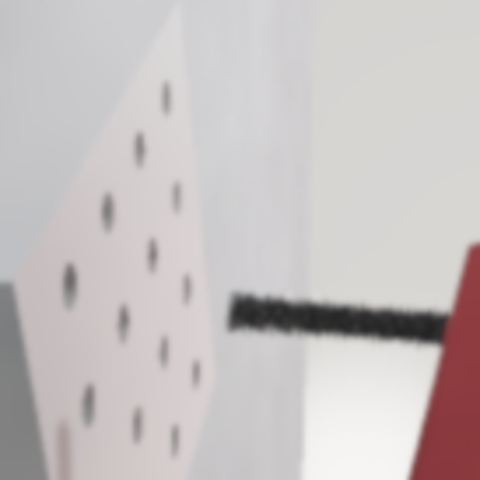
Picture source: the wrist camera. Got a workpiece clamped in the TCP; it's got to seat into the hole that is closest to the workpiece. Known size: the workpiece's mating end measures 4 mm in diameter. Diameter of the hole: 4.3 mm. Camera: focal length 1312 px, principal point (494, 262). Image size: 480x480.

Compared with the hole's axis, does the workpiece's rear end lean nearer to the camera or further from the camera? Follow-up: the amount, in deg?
4 degrees further

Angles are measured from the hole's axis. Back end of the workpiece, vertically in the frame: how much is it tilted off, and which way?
4°, down

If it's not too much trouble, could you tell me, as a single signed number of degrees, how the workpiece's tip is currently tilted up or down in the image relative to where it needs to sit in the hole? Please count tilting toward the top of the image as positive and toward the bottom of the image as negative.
+4°

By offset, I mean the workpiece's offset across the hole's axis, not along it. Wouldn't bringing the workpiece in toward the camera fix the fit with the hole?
No

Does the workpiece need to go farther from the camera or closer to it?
Farther from the camera, by 2 mm.

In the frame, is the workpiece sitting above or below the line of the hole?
Below

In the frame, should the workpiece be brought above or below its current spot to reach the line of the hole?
Above
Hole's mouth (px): (69, 286)
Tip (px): (229, 310)
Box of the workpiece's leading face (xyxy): [226, 289, 232, 332]
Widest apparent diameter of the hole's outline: 48 px
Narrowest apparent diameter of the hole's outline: 14 px
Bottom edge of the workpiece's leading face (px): (227, 332)
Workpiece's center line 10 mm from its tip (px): (343, 320)
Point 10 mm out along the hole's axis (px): (183, 288)
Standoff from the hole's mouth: 15 mm
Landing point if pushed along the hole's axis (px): (62, 308)
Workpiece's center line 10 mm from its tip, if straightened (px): (343, 312)
